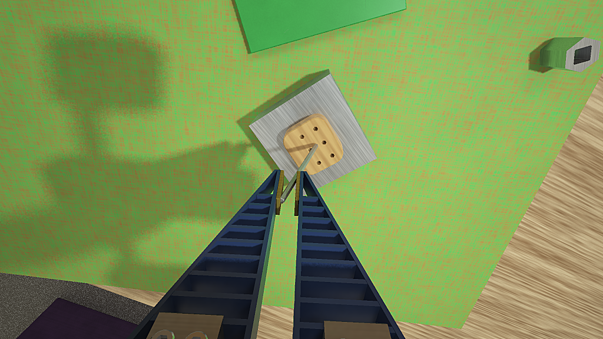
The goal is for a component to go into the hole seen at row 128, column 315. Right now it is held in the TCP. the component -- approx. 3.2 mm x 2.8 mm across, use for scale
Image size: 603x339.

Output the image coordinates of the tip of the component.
(316, 145)

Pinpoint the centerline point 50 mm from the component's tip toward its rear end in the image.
(297, 175)

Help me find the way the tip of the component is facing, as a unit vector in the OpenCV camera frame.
[0.26, -0.41, 0.87]

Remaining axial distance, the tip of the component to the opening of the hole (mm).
3.3 mm

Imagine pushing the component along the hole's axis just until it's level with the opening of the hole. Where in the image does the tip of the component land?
(316, 143)

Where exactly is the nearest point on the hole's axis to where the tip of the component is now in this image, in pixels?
(315, 130)

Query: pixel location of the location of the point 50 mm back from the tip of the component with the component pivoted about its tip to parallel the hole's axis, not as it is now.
(314, 177)

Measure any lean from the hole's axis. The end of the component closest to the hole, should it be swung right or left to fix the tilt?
It should be swung left.

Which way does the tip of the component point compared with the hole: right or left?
Right

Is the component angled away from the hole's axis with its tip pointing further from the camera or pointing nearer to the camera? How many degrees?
0 degrees

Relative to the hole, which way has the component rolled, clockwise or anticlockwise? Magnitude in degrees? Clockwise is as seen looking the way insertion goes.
Unclear from this view: probably between 53 degrees clockwise and 0 degrees. I'd look again from closer, or from another side.

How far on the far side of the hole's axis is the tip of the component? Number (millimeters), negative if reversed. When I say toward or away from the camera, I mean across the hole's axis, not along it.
11.3

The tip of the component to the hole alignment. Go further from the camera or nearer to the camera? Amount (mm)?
nearer, 11.3 mm
